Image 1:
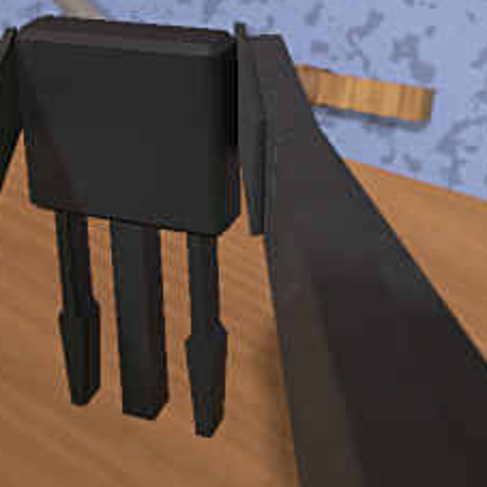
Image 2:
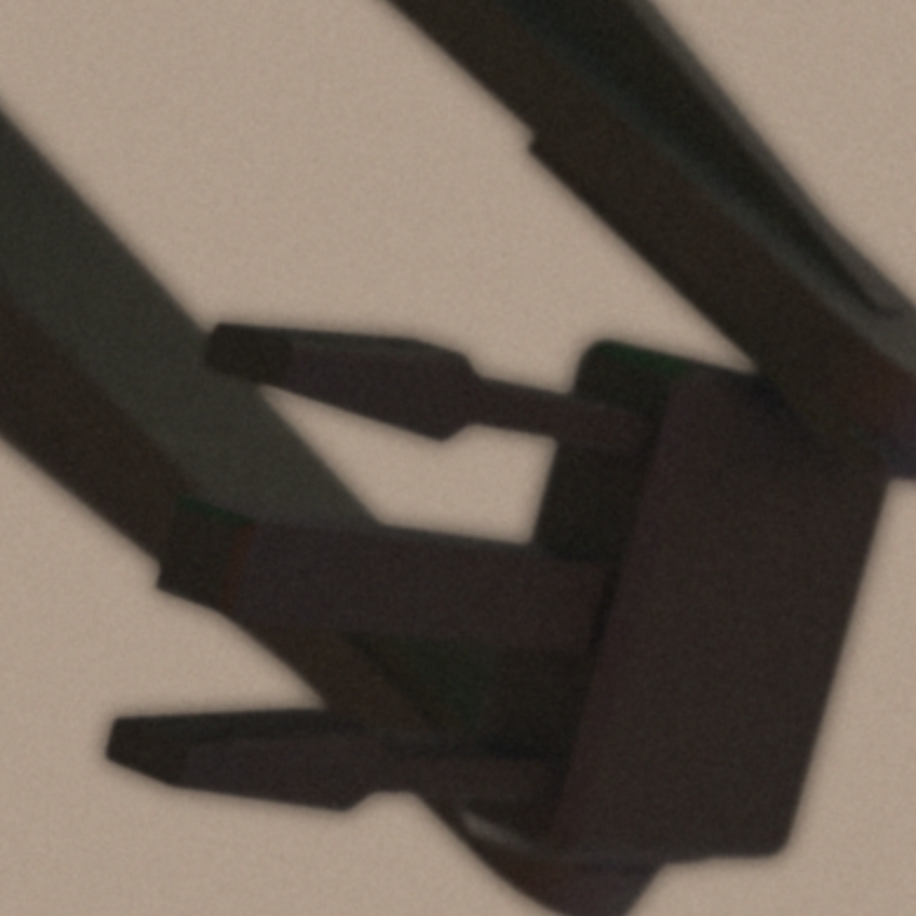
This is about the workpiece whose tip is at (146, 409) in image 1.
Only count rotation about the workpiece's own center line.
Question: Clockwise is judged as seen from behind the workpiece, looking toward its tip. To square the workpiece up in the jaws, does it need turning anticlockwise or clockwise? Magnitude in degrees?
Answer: anticlockwise, 24.1 degrees
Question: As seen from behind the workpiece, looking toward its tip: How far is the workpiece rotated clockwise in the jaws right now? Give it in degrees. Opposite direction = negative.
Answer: 24.1
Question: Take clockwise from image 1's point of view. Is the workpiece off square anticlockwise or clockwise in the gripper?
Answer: clockwise
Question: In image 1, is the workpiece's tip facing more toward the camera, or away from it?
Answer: away
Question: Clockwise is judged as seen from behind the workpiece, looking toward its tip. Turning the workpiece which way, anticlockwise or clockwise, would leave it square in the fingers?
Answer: anticlockwise
